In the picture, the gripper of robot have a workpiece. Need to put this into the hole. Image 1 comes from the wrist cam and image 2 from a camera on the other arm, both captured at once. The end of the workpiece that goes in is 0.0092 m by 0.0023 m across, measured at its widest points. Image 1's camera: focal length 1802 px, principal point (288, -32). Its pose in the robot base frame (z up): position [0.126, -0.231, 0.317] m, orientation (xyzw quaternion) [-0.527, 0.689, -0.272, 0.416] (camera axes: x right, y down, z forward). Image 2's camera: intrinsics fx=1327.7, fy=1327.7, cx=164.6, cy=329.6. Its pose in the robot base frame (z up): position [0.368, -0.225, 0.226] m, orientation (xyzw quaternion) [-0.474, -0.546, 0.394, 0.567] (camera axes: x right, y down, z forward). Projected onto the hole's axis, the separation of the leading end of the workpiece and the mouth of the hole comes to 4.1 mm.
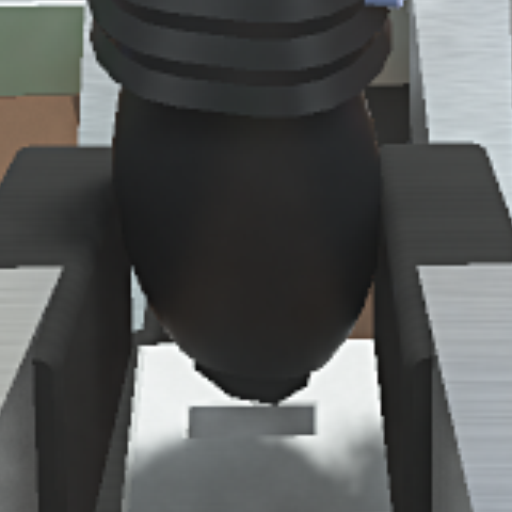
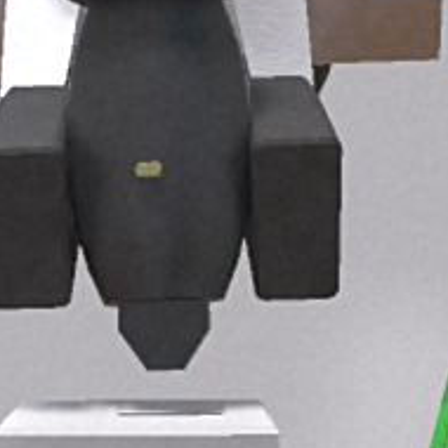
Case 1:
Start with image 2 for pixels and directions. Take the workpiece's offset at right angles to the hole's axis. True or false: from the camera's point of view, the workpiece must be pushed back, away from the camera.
False
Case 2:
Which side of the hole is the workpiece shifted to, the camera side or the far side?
The far side, 2 mm.
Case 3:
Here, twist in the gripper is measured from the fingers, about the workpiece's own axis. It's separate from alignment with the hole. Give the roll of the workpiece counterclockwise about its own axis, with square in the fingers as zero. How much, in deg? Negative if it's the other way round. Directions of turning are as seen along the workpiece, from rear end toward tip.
-11
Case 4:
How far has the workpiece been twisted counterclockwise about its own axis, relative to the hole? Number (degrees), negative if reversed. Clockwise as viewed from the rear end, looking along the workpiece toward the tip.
-11
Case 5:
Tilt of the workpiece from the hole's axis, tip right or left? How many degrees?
2° right
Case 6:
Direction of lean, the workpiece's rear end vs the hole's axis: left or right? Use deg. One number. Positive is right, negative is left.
-2
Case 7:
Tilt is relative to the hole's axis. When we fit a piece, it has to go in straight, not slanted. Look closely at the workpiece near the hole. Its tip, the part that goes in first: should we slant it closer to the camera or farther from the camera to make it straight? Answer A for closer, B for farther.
B
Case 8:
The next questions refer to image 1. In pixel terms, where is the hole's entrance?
(251, 419)
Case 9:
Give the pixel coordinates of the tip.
(254, 396)
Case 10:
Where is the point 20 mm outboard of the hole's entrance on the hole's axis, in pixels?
(238, 228)
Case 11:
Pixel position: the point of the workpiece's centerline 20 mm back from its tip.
(248, 235)
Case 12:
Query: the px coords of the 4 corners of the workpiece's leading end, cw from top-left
(233, 388), (278, 395), (276, 404), (230, 398)
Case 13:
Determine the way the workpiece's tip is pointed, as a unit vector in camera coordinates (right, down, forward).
[0.01, 0.75, 0.66]
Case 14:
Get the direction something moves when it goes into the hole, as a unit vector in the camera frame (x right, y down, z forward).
[0.04, 0.86, 0.51]
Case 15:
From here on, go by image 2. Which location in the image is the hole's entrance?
(171, 412)
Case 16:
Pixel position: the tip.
(165, 370)
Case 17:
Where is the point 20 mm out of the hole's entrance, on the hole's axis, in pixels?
(170, 212)
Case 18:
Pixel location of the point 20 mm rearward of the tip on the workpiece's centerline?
(159, 177)
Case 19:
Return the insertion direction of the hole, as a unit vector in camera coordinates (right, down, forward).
[0.01, 1.00, 0.07]
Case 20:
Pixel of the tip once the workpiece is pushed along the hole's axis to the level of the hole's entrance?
(166, 410)
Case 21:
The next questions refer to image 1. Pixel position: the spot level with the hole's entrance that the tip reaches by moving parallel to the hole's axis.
(257, 433)
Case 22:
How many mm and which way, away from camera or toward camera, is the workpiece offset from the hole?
2 mm toward the camera.
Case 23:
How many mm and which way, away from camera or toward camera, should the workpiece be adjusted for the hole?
2 mm away from the camera.
